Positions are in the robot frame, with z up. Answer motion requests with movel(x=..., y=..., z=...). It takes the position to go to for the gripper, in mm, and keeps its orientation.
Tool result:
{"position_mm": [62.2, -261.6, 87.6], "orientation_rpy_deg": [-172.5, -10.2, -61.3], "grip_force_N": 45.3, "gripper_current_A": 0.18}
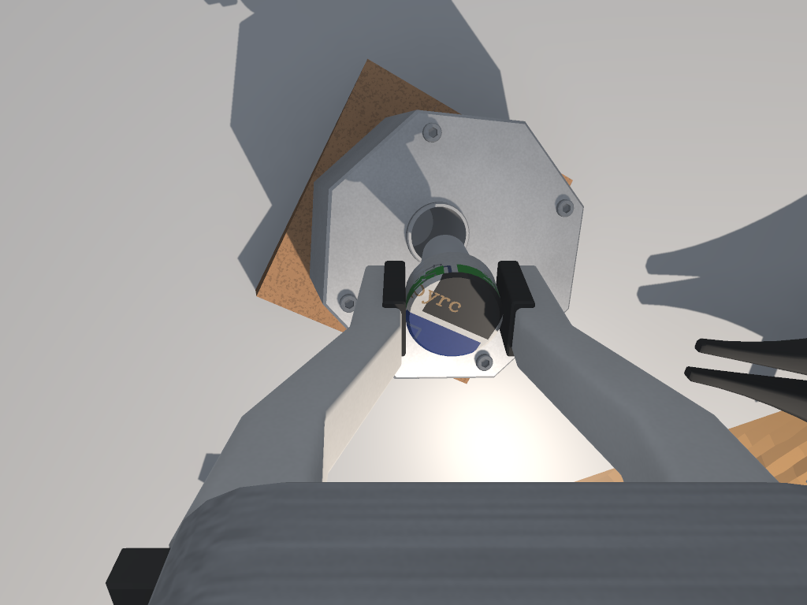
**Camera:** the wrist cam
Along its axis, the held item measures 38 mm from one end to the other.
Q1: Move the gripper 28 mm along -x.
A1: movel(x=34.2, y=-261.6, z=87.6)
